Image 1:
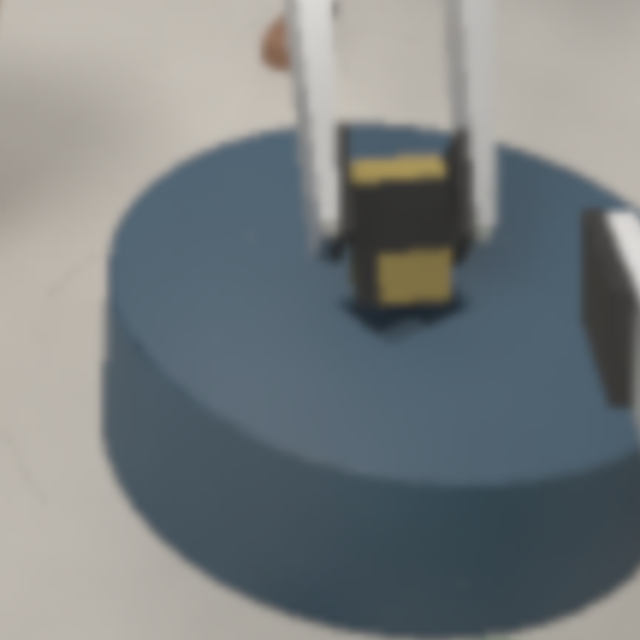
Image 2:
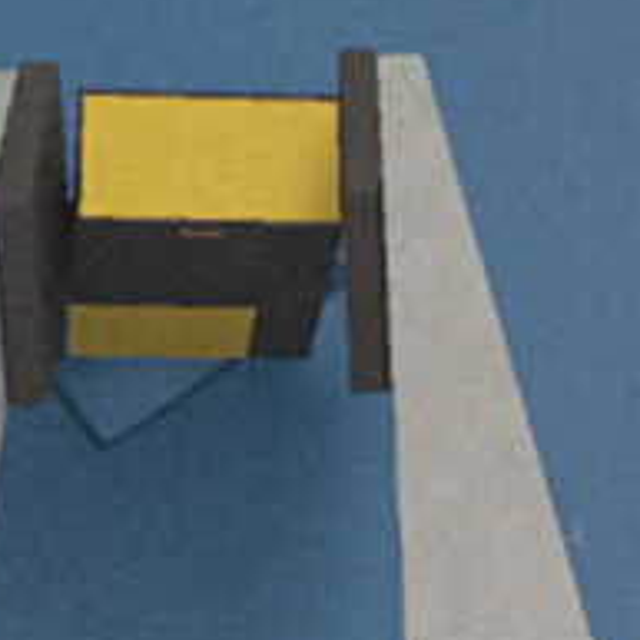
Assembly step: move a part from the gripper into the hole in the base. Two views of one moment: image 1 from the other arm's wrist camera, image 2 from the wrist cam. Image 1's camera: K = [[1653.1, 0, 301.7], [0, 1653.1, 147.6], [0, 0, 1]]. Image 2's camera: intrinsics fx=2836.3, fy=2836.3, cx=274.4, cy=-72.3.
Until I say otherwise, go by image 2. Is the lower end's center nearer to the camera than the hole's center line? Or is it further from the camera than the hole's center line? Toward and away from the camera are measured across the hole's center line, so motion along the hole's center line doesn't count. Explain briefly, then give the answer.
Image 2: lower end at (188, 296), hole at (172, 295)
Image 1: lower end at (399, 290), hole at (406, 303)
Let g be the gap along the axis, d the offset away from image 2's camera, and s the offset to the right in image 2
s ≈ 1.0 mm
In image 2 it looks -0.3 mm out along the axis: 0.5 g + 0.87 d = -0.3
In image 1 it looks 1.9 mm out along the axis: 0.82 g - 0.54 d - 0.21 s = 1.9
Solving: g = 1.7 mm, d = -1.3 mm
So: Nearer

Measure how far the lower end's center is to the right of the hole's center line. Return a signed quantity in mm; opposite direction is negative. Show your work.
Lower end at (188, 296), hole at (172, 295)
Gap along the axis ≈ 1.7 mm
Pushed straight in, it lands at (190, 309)
Its miss has a component of 15.8 px to the right
Scale that way ≈ 15.27 px/mm
Offset = 15.8 / 15.27 = 1.0 mm
So: +1.0

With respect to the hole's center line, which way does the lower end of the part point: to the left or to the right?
Left

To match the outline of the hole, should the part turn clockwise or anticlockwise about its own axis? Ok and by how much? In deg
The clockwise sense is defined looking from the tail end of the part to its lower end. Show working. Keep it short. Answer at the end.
Across its lower end, its midline runs from (68, 294) to (307, 299)
Matched to the hole, that would run from (89, 360) to (284, 234)
So it's rolled about 35° clockwise
So: Anticlockwise, 35°

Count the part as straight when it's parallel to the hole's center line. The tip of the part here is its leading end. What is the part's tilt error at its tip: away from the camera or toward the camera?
The tip is off by 9° away from the camera.

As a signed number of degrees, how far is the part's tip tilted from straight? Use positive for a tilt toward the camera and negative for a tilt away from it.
-9°
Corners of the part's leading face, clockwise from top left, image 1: (350, 282), (442, 275), (450, 299), (356, 307)
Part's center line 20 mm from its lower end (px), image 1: (396, 181)
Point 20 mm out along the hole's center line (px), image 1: (423, 202)
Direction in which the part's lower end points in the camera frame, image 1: [0.05, 0.92, 0.39]
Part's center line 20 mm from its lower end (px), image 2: (208, 171)
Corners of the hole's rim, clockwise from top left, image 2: (7, 310), (234, 163), (336, 279), (105, 435)
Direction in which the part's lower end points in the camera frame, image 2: [-0.09, 0.48, 0.87]
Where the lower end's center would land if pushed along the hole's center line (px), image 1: (398, 299)

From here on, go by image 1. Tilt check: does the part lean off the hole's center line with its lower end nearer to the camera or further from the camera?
Nearer
